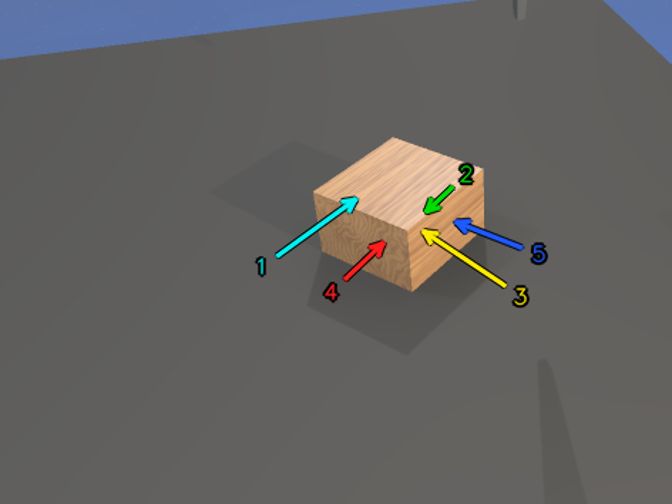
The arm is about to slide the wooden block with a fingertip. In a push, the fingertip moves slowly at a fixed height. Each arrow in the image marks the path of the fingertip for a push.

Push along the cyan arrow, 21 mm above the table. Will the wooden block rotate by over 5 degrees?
Yes
